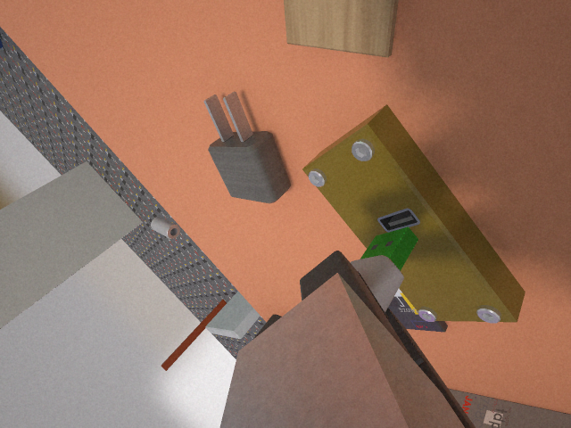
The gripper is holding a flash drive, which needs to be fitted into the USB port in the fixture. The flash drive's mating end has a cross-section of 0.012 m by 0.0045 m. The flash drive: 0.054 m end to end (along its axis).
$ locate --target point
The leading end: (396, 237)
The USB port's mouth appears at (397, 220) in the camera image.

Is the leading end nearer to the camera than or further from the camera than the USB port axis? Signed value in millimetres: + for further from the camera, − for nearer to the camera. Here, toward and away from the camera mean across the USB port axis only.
-11.6

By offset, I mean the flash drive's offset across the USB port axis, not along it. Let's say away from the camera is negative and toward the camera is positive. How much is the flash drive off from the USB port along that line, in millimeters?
+11.6 mm

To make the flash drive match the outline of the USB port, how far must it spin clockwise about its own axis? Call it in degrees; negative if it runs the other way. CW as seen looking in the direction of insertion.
1.1

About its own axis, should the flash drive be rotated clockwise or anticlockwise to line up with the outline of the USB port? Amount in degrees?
clockwise, 1.1°

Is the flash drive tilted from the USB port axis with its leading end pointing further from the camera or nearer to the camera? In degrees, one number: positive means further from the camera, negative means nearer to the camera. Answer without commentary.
-2.3

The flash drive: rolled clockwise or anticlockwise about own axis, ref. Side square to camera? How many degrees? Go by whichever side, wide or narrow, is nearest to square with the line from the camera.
clockwise, 30.5°
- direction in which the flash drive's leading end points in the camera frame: [0.59, -0.63, 0.51]
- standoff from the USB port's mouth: 16.4 mm
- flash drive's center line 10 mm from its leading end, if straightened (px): (380, 262)
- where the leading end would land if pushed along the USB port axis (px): (418, 201)
